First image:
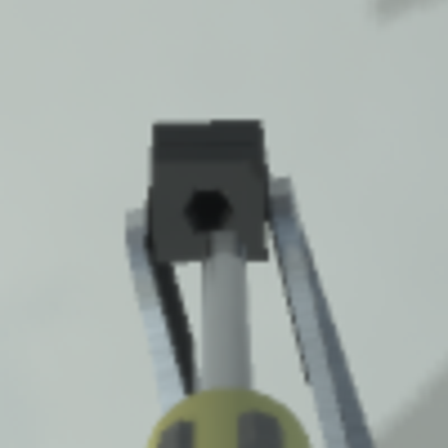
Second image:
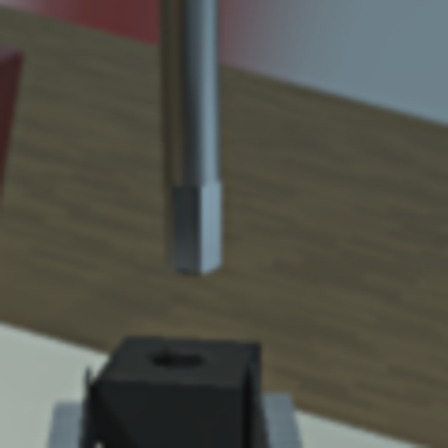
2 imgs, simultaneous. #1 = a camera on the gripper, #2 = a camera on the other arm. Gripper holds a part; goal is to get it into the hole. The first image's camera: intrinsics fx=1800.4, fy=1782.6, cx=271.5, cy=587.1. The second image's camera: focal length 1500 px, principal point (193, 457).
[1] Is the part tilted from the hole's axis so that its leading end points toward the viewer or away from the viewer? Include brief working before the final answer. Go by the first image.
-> Leading end at (223, 248)
50 mm back along its center line: (227, 399)
If it were straight, that would be at (227, 377)
The difference has a component of 22.7 px away from the viewer
At about 7.8 px/mm, that's 22.7 / 7.8 = 2.9 mm
Its rear end leans asin(2.9 / 50) = 3° that way, so its leading end points toward the viewer
So: Toward
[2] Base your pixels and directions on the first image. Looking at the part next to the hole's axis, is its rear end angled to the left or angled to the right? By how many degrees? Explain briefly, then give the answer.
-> Leading end at (223, 248)
50 mm back along its center line: (227, 399)
If it were straight, that would be at (227, 377)
The difference has a component of 0.1 px to the right
At about 8.44 px/mm, that's 0.1 / 8.44 = 0.0 mm
Its rear end leans asin(0.0 / 50) = 0° that way
So: 0 deg
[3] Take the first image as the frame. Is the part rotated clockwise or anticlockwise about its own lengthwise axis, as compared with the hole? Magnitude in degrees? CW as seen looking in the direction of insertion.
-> 0 deg
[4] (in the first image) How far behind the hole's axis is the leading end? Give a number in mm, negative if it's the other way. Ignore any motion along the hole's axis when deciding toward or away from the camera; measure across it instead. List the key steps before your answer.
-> The first image: leading end at (223, 248), hole at (209, 211)
The second image: leading end at (192, 267), hole at (180, 357)
Let g be the gap along the axis, d the offset away from the first image's camera, and s the offset to the right in the first image
s ≈ 1.9 mm
In the first image it looks 5.2 mm out along the axis: 0.28 g + 0.96 d - 0.01 s = 5.2
In the second image it looks 10.1 mm out along the axis: 0.95 g - 0.3 d - 0.06 s = 10.1
Solving: g = 11.4 mm, d = 2.1 mm
So: 2.1
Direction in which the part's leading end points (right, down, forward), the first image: [-0.03, -0.52, 0.85]
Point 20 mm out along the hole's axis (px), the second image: (178, 186)
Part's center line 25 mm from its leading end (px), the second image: (188, 38)
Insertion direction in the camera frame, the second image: [0.00, 0.93, 0.37]
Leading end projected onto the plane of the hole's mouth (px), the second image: (193, 364)
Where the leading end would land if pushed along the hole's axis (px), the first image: (223, 225)
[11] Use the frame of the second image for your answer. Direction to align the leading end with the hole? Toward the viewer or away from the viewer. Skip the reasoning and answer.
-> Away
